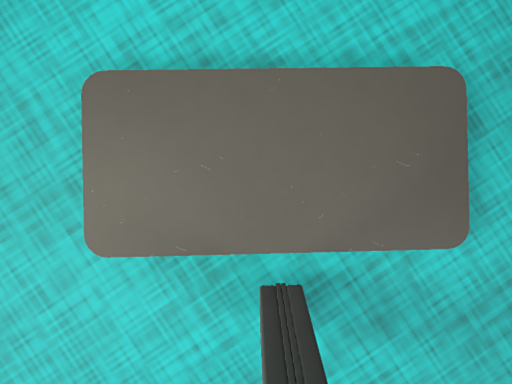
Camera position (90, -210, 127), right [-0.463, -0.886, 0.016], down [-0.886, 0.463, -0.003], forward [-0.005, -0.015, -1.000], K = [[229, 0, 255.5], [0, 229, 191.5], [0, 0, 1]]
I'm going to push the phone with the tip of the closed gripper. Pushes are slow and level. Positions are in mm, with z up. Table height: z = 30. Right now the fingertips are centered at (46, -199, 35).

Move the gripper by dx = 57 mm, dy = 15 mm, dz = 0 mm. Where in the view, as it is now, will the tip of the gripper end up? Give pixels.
(179, 193)

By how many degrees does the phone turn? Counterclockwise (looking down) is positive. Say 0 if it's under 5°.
-22

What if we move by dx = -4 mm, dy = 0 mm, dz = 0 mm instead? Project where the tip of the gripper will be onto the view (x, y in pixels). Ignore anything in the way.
(284, 310)
